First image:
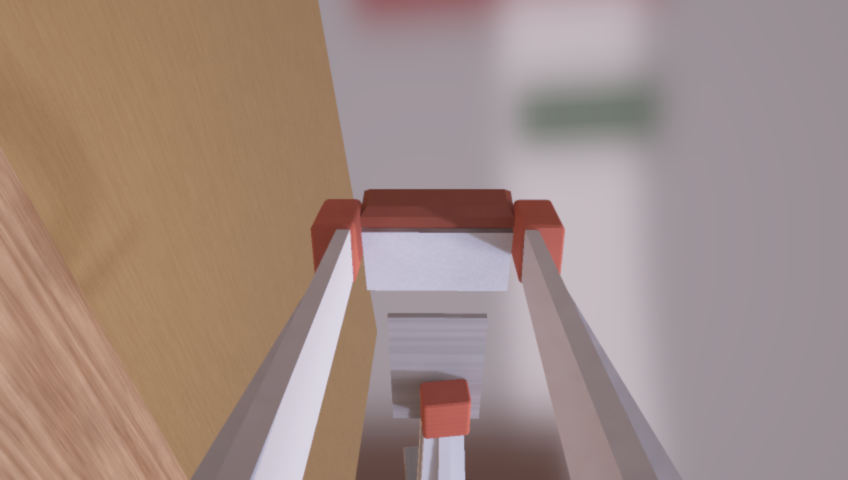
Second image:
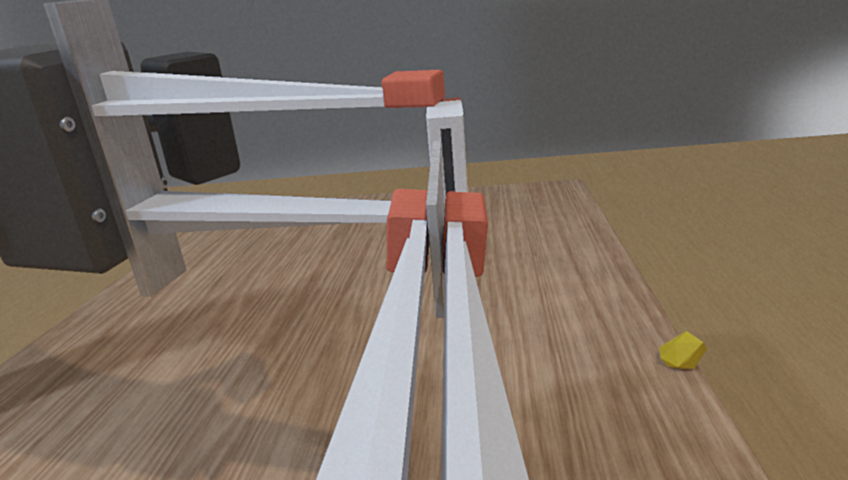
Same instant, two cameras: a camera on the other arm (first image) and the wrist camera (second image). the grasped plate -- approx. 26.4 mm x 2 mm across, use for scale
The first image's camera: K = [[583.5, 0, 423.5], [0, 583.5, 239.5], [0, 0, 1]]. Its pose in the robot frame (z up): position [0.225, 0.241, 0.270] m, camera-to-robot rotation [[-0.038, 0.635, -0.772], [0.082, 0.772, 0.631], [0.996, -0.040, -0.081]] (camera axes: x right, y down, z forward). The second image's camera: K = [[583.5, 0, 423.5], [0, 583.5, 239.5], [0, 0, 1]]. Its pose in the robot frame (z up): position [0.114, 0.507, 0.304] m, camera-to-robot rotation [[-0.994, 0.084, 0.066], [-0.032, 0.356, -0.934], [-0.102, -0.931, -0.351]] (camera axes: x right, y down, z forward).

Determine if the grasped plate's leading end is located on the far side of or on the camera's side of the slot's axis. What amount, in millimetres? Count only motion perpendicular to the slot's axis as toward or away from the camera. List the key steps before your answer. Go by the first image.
The first image: tip at (437, 315), slot at (437, 277)
The second image: tip at (440, 188), slot at (448, 174)
Let g be the gap along the axis, d the offset away from the first image's camera, and s the offset to the right in the first image
s ≈ 0.2 mm
In the first image it looks 9.9 mm out along the axis: 0.73 g - 0.68 d = 9.9
In the second image it looks -2.6 mm across the axis (right is positive): 1.0 d - 0.03 s = -2.6
Solving: g = 11.1 mm, d = -2.6 mm
Final answer: 2.6 mm to the camera's side
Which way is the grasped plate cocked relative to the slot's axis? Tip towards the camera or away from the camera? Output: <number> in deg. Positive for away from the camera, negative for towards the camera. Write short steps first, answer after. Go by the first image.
Tip at (437, 315)
20 mm back along its center line: (436, 364)
If it were straight, that would be at (437, 363)
The difference has a component of 1.1 px towards the camera
At about 2.81 px/mm, that's 1.1 / 2.81 = 0.4 mm
Its back end leans asin(0.4 / 20) = 1° that way, so its tip points away from the camera
Final answer: 1
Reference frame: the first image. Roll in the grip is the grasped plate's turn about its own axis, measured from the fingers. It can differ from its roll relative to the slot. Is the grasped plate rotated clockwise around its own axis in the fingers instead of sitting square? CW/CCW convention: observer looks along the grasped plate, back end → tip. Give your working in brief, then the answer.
Across its tip, its midline runs from (387, 315) to (487, 315)
Square in the fingers, that would run from (387, 319) to (487, 311)
So it's rolled about 6° counterclockwise
Final answer: No
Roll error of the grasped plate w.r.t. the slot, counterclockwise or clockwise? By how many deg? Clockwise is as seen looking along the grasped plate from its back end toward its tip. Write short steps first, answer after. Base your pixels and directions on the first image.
Across its tip, its midline runs from (387, 315) to (487, 315)
Matched to the slot, that would run from (387, 314) to (487, 316)
So it's rolled about 1° clockwise
Final answer: 1° clockwise
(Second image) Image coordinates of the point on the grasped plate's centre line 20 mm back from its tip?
(438, 217)
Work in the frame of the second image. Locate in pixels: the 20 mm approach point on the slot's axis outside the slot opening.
(450, 199)
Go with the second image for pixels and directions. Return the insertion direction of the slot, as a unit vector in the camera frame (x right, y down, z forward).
[0.02, -0.42, 0.91]
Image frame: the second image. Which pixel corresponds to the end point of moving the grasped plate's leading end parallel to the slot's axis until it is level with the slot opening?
(440, 174)
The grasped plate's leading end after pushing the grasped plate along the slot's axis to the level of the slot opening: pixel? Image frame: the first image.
(437, 284)
